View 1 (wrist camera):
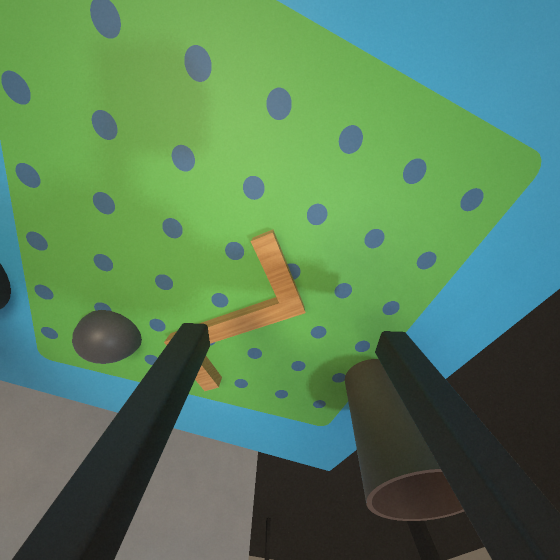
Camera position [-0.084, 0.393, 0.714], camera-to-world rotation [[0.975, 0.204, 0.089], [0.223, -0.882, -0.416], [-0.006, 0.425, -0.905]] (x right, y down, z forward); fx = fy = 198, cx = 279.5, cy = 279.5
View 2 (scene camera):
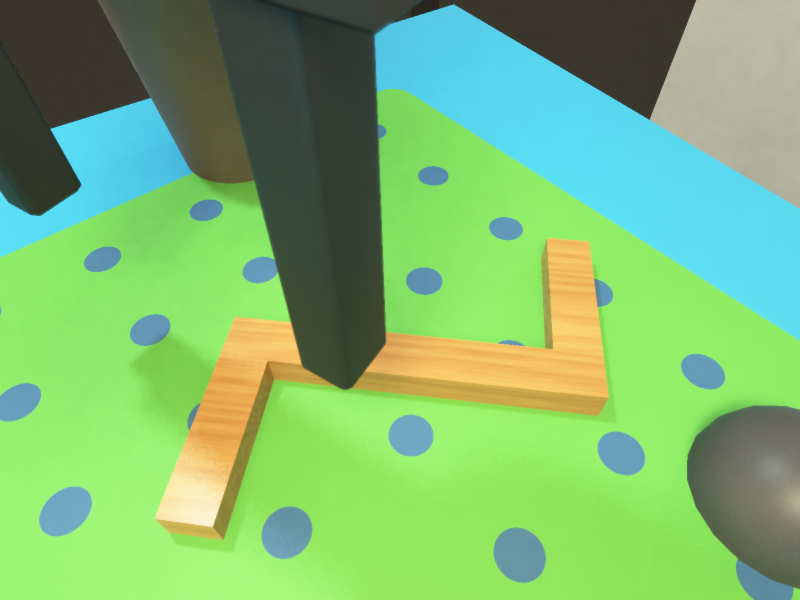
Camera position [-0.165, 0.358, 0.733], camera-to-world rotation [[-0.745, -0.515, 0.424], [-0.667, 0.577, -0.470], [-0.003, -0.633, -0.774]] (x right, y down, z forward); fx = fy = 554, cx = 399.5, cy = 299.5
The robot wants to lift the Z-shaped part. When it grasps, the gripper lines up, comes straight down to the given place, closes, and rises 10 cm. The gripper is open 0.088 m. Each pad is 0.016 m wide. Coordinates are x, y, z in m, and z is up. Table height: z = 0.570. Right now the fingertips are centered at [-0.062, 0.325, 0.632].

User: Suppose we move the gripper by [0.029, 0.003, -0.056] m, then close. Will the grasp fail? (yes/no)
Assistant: no
